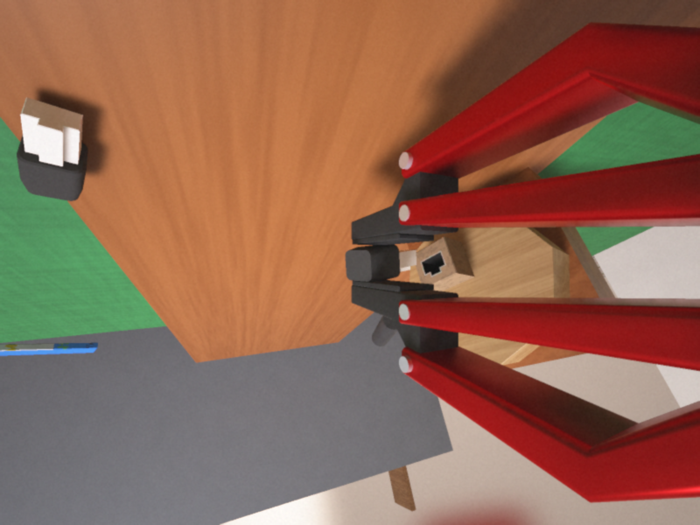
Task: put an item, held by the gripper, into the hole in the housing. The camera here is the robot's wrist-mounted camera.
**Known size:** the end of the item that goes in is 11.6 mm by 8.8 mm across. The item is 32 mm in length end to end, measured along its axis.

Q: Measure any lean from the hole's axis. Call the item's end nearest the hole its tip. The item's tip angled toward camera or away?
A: away

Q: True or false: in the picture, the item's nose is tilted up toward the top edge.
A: True

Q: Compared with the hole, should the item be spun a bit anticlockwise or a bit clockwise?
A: anticlockwise

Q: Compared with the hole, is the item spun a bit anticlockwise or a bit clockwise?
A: clockwise

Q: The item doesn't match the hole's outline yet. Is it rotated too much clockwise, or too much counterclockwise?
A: It's rotated too much clockwise.
